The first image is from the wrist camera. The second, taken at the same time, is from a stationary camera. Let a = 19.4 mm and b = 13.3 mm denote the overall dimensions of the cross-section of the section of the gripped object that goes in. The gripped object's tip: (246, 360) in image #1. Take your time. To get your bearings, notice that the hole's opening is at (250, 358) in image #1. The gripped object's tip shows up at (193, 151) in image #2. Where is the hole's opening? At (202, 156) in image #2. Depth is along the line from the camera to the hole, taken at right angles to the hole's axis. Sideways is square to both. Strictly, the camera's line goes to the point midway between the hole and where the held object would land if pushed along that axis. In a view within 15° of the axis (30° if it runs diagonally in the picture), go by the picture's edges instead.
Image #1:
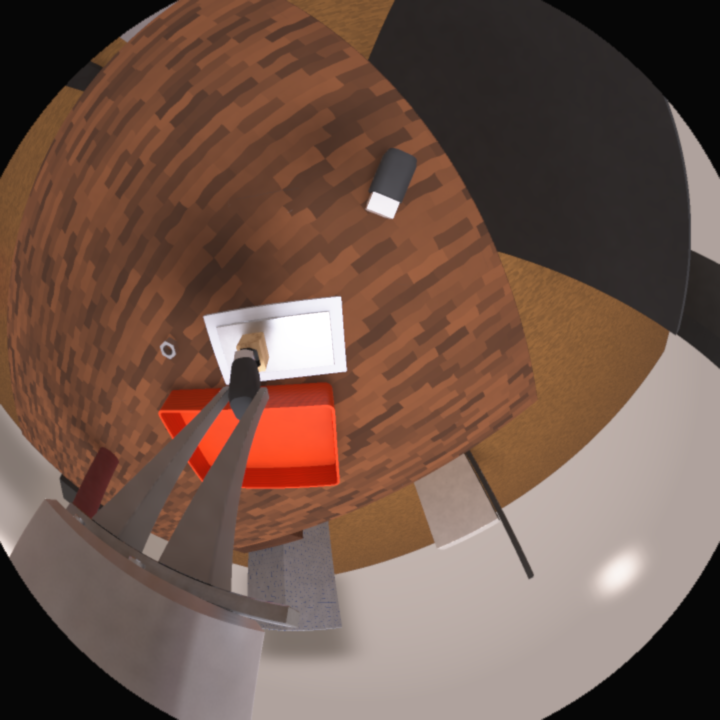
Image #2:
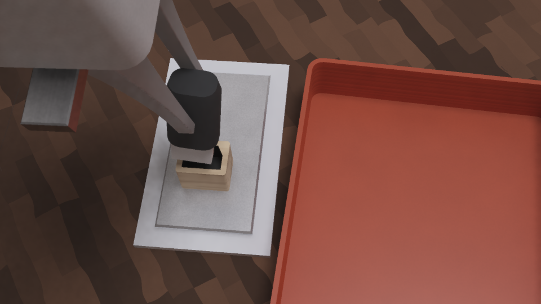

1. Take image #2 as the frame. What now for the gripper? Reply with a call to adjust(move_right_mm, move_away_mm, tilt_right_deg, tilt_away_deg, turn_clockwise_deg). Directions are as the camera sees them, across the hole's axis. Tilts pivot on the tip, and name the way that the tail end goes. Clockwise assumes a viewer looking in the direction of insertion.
adjust(3.5, -0.4, -9, -7, -1)
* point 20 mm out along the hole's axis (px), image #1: (245, 373)
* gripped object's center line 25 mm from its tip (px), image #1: (245, 382)
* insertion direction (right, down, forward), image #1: [-0.16, -0.52, 0.84]
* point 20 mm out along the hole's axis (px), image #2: (197, 137)
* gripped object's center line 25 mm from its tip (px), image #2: (193, 118)
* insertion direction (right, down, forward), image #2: [0.04, 0.46, 0.88]
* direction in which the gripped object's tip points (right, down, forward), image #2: [-0.08, 0.60, 0.80]
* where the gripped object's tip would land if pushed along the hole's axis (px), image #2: (196, 157)
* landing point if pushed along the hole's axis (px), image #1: (248, 355)
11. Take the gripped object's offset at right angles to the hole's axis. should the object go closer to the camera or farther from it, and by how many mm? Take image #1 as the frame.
farther from the camera, 2 mm
